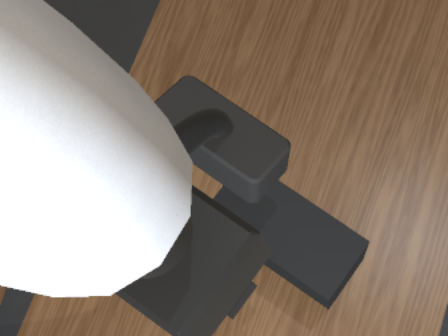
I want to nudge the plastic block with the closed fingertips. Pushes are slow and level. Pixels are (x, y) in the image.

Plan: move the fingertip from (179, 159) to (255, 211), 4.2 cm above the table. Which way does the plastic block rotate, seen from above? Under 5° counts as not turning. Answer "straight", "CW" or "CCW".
straight
